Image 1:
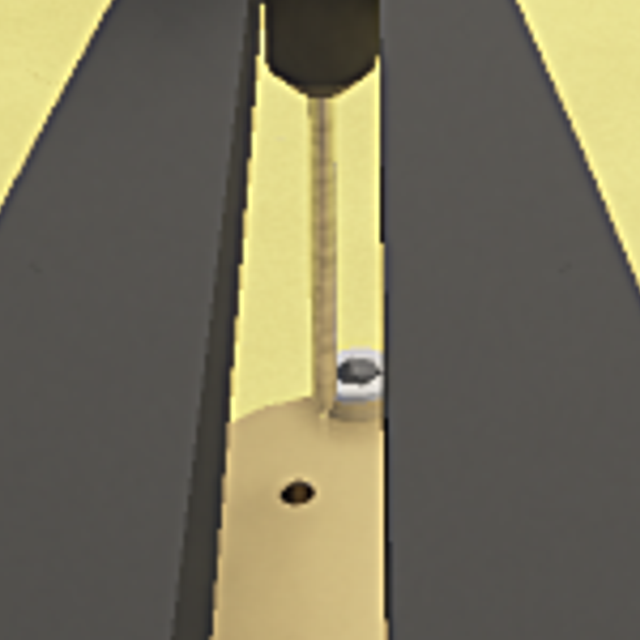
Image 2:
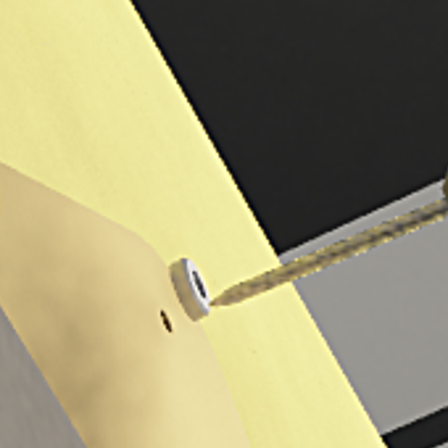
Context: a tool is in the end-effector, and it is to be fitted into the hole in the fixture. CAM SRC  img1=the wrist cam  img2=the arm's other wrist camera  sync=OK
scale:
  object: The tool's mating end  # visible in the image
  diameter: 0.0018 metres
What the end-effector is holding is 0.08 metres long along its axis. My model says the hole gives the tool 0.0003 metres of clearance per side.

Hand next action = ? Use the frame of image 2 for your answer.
Tilt the tool's rear end 2 degrees up in the image, pivoting on its tip. Move the tool 3.6 mm closer to the camera. Then push it straight in.
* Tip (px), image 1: [324, 422]
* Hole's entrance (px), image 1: [296, 492]
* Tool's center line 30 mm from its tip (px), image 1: [321, 50]
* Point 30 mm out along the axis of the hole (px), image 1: [271, 124]
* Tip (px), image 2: [207, 306]
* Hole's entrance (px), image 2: [166, 321]
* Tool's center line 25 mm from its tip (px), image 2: [427, 214]
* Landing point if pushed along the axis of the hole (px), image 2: [175, 320]
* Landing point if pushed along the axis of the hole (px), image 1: [327, 465]
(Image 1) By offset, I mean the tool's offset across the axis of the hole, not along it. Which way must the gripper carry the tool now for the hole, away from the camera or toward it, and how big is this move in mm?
Toward the camera, 2.8 mm.
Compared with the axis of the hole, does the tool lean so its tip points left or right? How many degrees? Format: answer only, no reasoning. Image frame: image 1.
Left, 2 degrees
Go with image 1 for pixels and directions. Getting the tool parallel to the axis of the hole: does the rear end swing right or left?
Left
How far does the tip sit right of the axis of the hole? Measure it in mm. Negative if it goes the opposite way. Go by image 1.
2.3
